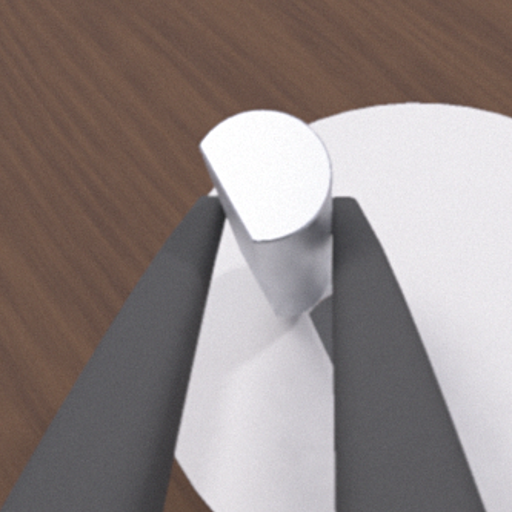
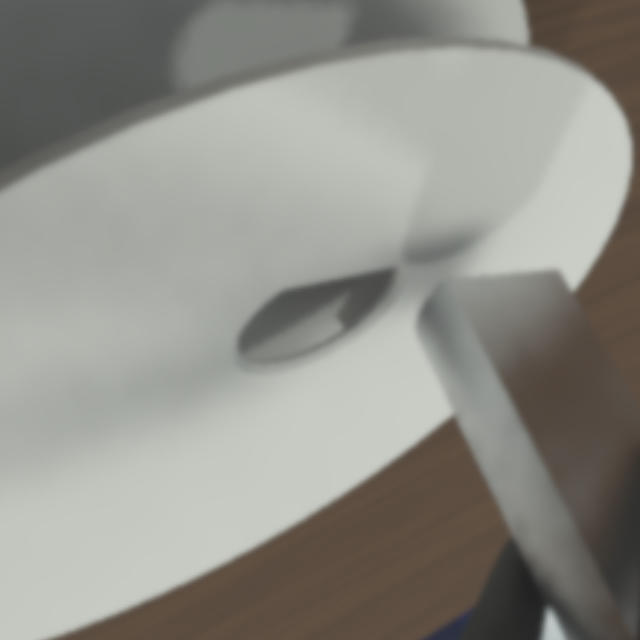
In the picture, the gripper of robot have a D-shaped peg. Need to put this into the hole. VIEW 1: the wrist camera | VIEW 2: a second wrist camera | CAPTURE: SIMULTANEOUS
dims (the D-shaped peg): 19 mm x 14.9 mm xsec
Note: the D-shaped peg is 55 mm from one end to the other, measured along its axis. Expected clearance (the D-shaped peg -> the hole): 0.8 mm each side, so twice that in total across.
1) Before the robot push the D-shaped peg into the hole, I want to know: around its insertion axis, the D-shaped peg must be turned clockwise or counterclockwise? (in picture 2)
Clockwise
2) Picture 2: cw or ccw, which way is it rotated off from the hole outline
ccw
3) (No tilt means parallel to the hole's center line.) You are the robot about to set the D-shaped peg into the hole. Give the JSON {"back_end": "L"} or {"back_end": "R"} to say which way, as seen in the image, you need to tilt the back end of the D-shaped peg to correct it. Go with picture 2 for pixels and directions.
{"back_end": "R"}
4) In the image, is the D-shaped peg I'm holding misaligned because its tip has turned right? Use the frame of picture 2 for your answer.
Yes
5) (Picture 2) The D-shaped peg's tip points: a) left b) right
b
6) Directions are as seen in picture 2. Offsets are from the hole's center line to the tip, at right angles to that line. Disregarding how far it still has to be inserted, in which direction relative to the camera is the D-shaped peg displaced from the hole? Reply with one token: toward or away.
away
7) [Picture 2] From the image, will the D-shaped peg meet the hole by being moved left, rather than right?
Yes
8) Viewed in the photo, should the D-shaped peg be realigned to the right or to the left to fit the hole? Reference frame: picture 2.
Left
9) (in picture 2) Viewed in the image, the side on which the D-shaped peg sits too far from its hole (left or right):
Right
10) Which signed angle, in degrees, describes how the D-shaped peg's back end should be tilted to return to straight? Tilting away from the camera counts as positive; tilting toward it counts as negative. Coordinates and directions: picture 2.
+10.8°
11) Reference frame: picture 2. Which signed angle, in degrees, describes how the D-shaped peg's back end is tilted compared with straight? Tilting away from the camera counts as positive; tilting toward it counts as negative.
-10.8°
